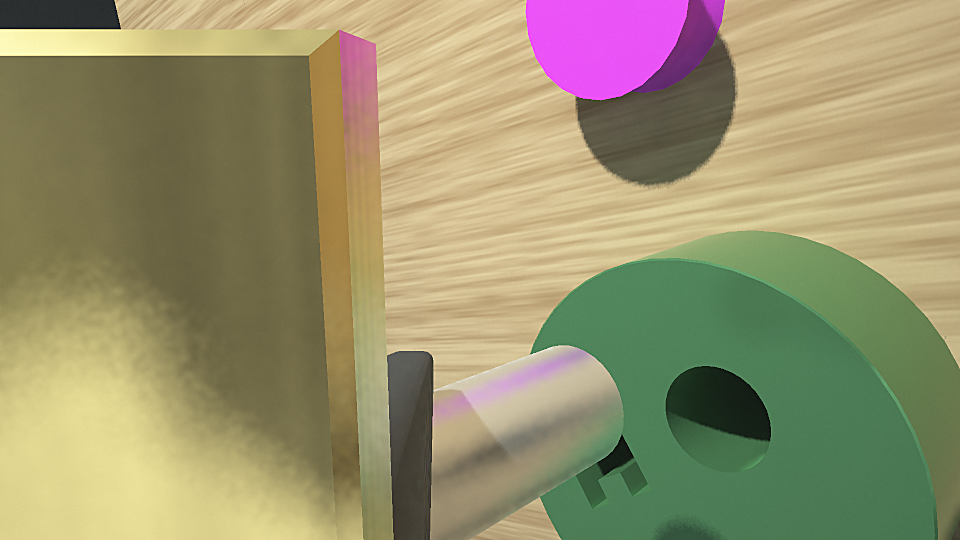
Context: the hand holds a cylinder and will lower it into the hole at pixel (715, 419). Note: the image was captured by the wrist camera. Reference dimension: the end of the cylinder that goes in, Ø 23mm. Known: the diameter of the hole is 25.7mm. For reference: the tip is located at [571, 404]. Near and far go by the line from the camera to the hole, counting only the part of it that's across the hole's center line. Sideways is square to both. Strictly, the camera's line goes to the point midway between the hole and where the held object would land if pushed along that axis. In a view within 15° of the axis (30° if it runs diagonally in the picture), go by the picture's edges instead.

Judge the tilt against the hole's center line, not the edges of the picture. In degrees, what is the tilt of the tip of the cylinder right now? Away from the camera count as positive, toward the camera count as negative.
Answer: +2°
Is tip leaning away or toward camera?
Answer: away
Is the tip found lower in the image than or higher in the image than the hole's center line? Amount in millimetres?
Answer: Higher, 18.4 mm
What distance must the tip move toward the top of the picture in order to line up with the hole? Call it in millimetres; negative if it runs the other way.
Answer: -18.4
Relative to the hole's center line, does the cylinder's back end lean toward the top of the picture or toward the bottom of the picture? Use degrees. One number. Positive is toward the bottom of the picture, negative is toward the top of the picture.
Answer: -2
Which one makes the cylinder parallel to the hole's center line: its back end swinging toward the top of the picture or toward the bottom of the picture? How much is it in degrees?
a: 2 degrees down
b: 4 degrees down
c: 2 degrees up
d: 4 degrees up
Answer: a
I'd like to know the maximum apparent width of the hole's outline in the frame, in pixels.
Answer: 118 px
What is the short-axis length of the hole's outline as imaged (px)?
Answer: 92 px
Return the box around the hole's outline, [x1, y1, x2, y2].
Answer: [665, 366, 770, 472]
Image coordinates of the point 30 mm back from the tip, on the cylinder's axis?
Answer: [462, 456]
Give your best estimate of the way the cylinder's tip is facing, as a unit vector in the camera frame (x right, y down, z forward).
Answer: [0.68, -0.14, 0.72]
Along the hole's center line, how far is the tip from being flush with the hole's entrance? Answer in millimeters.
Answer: 44.1 mm
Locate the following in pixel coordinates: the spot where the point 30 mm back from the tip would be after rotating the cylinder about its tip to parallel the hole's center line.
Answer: [462, 463]
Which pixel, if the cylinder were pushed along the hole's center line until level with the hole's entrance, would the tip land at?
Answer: [681, 343]
